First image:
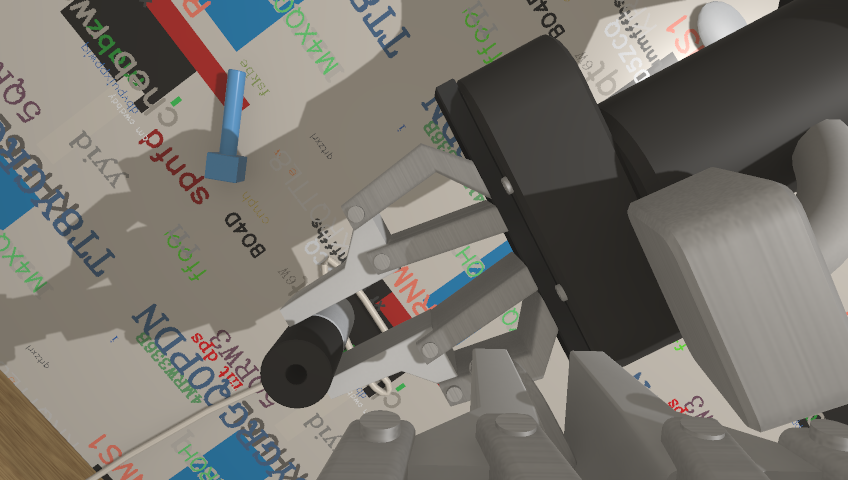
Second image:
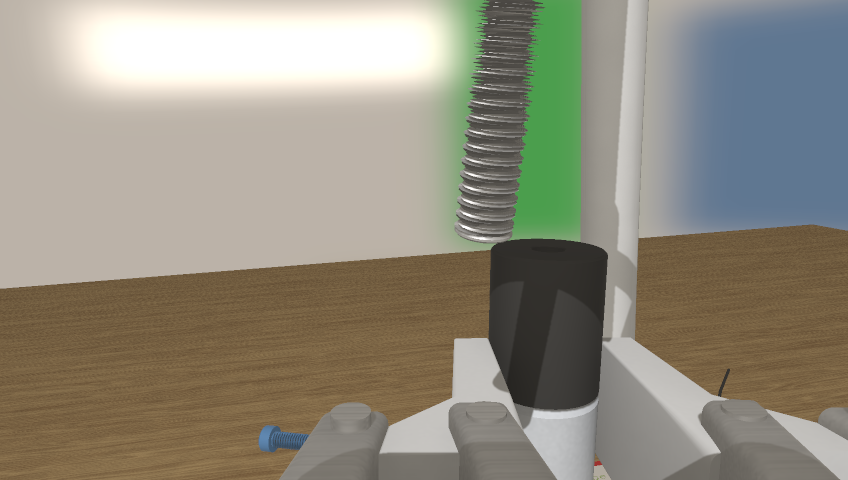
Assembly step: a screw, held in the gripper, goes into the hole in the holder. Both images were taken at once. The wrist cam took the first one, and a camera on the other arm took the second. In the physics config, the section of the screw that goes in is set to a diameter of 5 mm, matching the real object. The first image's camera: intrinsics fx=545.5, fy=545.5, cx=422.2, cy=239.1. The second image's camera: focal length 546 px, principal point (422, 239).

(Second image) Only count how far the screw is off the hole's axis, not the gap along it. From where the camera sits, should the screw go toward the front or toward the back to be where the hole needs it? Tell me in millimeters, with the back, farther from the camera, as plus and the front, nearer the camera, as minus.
+46.6 mm
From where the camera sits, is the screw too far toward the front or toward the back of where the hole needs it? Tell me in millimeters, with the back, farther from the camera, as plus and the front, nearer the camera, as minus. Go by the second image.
-46.6 mm
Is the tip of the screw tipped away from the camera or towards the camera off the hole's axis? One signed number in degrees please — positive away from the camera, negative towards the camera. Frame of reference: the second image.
9.4
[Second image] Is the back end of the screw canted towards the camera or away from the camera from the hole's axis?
Towards
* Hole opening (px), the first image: (295, 374)
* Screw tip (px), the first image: (478, 367)
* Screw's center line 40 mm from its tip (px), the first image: (535, 416)
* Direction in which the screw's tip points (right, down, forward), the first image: [-0.15, 0.02, 0.99]
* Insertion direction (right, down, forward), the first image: [-0.02, -0.13, 0.99]
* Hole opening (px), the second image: (548, 248)
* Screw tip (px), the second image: (483, 233)
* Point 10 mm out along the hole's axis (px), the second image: (550, 188)
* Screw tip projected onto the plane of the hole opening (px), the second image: (480, 351)
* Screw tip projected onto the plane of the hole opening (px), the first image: (473, 352)
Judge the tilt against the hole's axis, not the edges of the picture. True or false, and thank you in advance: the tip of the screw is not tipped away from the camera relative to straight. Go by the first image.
False
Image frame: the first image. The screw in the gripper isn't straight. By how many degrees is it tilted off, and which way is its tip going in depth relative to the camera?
9.5°, tip away from the camera
